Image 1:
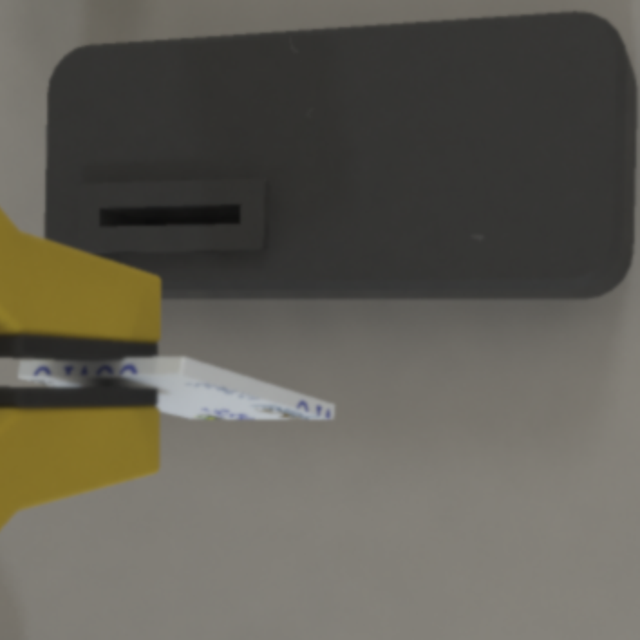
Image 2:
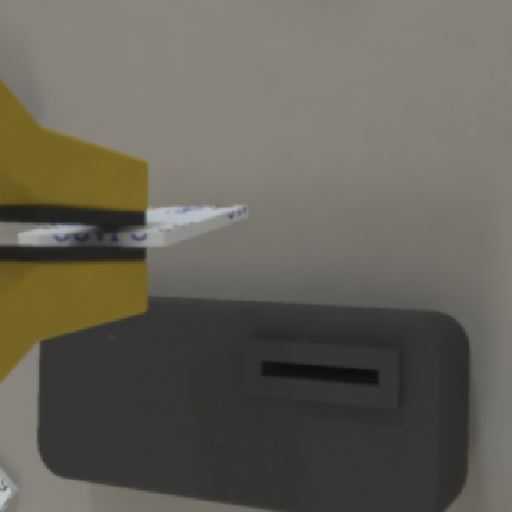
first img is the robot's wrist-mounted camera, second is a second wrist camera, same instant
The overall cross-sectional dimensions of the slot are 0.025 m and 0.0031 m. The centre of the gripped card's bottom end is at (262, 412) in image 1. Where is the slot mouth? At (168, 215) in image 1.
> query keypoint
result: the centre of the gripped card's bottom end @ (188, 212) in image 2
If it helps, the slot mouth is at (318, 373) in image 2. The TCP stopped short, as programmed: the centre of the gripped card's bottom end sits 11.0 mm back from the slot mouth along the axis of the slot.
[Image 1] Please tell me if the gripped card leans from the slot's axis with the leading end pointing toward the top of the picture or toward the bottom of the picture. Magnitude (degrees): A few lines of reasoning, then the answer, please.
Leading end at (262, 412)
30 mm back along its center line: (109, 370)
If it were straight, that would be at (138, 417)
The difference has a component of 40.0 px toward the top of the picture
At about 8.75 px/mm, that's 40.0 / 8.75 = 4.6 mm
Its back end leans asin(4.6 / 30) = 9° that way, so its leading end points toward the bottom of the picture
Answer: Down, 9°
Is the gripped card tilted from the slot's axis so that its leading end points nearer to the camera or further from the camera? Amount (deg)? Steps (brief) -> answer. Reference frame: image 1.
If it were straight, the gripped card would be seen about 27° from end-on
It's seen about 36° from end-on
Its back end leans 36 - 27 = 9° further from the camera, so its leading end points nearer to the camera
Answer: Nearer, 9°
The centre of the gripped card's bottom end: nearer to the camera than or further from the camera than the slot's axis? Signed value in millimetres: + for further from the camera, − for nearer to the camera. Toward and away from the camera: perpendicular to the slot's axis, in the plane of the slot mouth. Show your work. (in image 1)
Image 1: leading end at (262, 412), slot at (168, 215)
Image 2: leading end at (188, 212), slot at (318, 373)
Let g be the gap along the axis, d the offset away from image 1's camera, and s the offset downward in image 1
s ≈ 26.9 mm
In image 1 it looks -19.1 mm out along the axis: 0.55 g + 0.83 d - 0.12 s = -19.1
In image 2 it looks 13.7 mm out along the axis: 0.46 g - 0.78 d - 0.44 s = 13.7
Solving: g = 10.9 mm, d = -26.3 mm
Answer: -26.3
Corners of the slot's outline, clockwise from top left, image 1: (99, 207), (240, 204), (240, 224), (99, 226)
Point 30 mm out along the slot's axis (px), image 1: (39, 176)
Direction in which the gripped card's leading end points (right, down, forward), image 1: [0.38, 0.18, 0.91]
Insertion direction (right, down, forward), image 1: [0.24, 0.00, 0.97]
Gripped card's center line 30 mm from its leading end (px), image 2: (97, 238)
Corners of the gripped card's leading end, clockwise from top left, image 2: (129, 207), (248, 205), (249, 216), (130, 218)
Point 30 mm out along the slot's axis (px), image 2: (233, 402)
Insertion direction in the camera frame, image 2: [0.33, 0.00, 0.94]
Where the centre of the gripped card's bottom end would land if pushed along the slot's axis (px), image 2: (220, 214)
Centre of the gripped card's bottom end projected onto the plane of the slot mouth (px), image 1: (295, 410)
